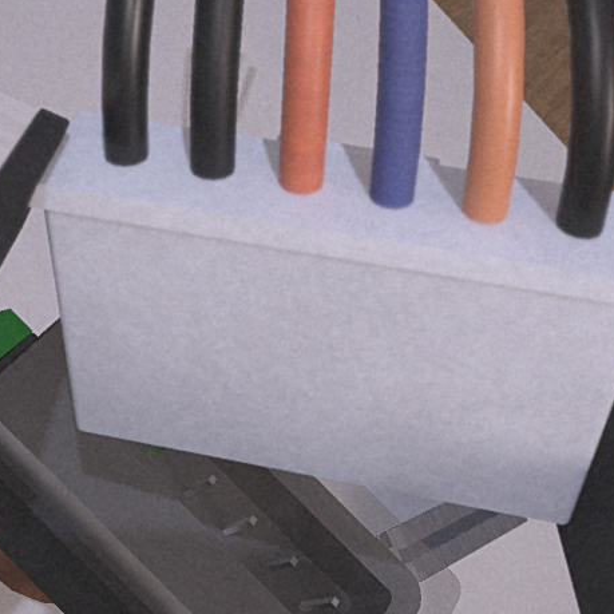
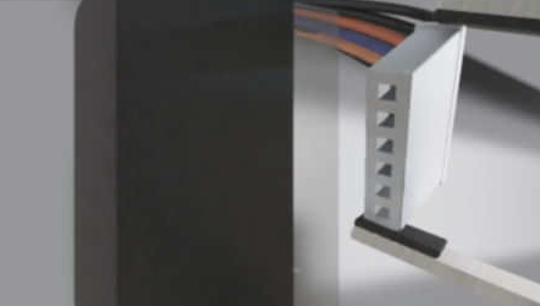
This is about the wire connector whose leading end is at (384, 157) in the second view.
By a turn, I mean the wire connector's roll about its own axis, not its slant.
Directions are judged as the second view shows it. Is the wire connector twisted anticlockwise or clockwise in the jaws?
Anticlockwise
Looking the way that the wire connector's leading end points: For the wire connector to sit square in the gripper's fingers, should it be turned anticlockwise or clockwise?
Anticlockwise
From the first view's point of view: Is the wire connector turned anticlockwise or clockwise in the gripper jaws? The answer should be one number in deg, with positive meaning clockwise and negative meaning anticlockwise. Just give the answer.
8
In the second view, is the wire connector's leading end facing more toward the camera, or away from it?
Toward
